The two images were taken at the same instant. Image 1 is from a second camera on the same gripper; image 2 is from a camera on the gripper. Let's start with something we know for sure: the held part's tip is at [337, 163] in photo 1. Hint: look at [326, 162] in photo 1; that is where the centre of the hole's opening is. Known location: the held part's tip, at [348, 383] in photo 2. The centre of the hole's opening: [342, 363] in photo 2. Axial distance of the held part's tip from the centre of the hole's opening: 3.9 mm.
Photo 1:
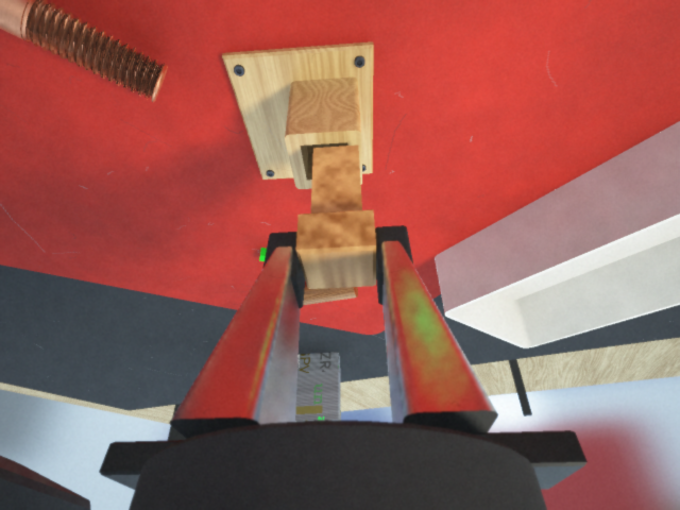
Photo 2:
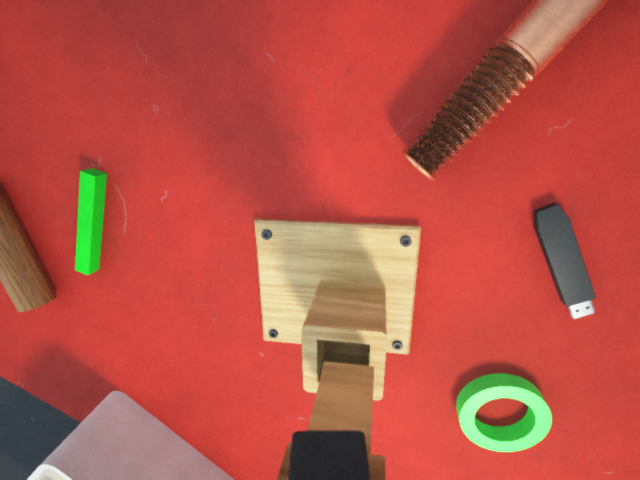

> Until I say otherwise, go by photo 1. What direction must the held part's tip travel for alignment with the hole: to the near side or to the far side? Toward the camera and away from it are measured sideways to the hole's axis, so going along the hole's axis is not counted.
Far side

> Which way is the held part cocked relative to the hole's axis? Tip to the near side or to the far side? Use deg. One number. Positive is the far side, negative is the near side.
0

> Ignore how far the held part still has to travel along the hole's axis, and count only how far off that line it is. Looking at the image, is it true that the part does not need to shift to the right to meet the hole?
Yes

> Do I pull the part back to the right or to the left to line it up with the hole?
left
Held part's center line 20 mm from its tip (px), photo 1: [338, 203]
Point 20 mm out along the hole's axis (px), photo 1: [325, 200]
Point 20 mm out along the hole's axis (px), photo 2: [335, 410]
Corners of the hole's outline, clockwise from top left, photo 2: [316, 339], [370, 344], [368, 387], [317, 381]
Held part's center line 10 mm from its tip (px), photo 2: [345, 407]
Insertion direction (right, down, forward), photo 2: [0.17, -0.34, 0.93]
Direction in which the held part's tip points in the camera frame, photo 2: [0.17, -0.34, 0.92]
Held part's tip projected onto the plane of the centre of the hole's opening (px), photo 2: [349, 375]
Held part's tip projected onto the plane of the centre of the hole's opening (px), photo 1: [337, 156]
